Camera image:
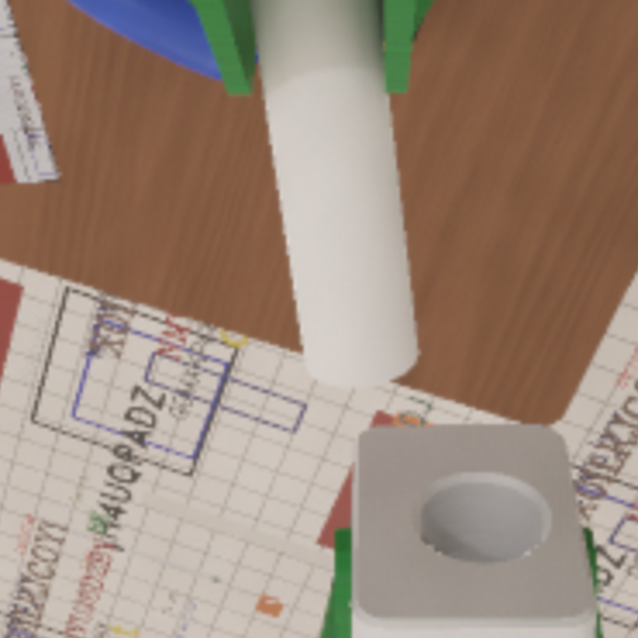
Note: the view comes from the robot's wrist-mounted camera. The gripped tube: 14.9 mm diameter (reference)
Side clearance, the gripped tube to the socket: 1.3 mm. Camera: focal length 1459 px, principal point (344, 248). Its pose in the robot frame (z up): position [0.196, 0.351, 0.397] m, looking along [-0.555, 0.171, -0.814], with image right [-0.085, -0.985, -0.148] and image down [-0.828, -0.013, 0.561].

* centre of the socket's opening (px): (481, 515)
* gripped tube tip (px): (361, 358)
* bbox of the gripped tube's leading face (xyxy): [306, 330, 417, 387]
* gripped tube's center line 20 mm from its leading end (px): (343, 220)
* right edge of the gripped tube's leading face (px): (418, 353)
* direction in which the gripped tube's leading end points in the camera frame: [0.12, 0.89, 0.43]
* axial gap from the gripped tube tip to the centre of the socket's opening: 25.9 mm
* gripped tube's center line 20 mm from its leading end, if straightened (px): (359, 224)
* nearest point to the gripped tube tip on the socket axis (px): (486, 360)
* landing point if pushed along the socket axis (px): (364, 512)

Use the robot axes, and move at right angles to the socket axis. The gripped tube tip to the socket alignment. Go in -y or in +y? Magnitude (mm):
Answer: -y, 16.2 mm

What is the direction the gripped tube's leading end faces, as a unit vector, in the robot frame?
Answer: [-0.99, -0.06, 0.13]

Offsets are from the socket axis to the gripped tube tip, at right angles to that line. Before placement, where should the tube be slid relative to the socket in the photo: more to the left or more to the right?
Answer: It should be slid more to the right.

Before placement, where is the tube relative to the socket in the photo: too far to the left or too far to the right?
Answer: It's too far to the left.

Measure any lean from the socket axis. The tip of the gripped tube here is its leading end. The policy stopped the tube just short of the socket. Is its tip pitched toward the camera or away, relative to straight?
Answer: Its tip is pitched toward the camera.

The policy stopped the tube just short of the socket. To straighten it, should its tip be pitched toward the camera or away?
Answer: Its tip should be pitched away from the camera.

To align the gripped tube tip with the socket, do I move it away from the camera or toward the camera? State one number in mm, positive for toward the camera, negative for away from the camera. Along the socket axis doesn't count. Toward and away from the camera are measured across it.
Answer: 0.3

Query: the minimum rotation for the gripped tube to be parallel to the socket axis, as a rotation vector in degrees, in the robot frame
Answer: [-1, -3, -6]

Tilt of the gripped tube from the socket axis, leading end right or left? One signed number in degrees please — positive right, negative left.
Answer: 6

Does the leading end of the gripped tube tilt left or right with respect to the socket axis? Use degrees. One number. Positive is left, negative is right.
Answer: -6
